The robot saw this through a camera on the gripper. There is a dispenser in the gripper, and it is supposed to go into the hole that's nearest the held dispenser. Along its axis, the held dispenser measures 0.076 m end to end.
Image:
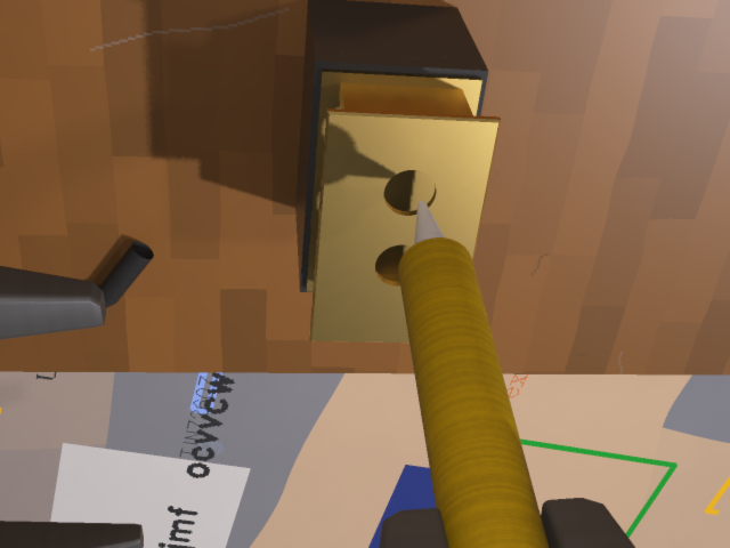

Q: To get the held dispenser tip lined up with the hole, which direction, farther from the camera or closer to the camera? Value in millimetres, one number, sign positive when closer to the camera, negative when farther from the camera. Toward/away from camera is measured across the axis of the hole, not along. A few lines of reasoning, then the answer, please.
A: Tip at [421, 204], hole at [410, 193]
Gap along the axis ≈ 6.8 mm
Pushed straight in, it lands at [416, 184]
Its miss has a component of 6.8 px closer to the camera
Scale that way ≈ 4.79 px/mm
Offset = 6.8 / 4.79 = 1.4 mm
=> -1.4
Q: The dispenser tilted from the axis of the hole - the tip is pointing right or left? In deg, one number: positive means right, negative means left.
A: +2
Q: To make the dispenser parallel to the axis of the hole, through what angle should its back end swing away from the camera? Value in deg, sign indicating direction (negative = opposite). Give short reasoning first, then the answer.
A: If it were straight, the dispenser would be seen about 32° from end-on
It's seen about 34° from end-on
Its back end leans 34 - 32 = 2° farther from the camera, so its tip points closer to the camera
=> -2
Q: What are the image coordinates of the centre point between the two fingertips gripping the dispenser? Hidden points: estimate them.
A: [490, 517]
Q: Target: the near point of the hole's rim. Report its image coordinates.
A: [404, 171]
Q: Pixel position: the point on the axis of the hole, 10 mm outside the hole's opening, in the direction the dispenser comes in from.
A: [417, 222]
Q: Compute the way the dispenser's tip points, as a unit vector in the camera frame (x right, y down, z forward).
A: [-0.07, -0.61, 0.79]
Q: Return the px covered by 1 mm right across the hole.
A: 5.6
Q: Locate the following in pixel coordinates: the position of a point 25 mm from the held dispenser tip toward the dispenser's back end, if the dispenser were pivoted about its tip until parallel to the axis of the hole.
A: [444, 289]
